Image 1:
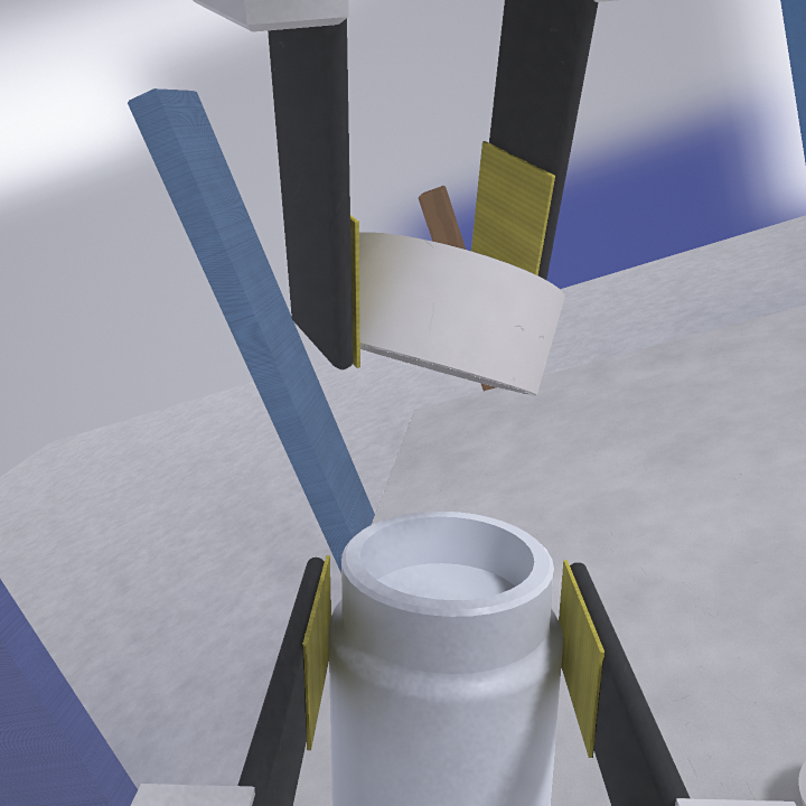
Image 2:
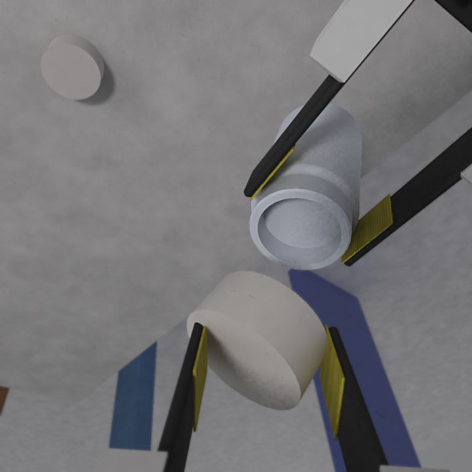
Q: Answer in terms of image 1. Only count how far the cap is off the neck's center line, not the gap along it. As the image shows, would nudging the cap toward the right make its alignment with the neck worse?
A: No
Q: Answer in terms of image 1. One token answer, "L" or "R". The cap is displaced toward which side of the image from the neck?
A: L
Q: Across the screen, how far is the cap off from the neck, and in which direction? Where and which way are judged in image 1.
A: 5 mm to the left
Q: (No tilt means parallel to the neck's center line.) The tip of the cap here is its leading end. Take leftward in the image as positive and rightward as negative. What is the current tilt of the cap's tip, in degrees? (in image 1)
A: 14°
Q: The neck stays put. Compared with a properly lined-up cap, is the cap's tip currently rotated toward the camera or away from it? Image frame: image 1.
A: The tip is rotated 14° toward the camera.
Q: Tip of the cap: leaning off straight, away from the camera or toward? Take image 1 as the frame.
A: Toward
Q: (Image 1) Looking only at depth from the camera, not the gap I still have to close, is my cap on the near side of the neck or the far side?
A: It's on the far side.
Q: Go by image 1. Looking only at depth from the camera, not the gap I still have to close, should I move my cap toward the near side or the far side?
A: Toward the near side.
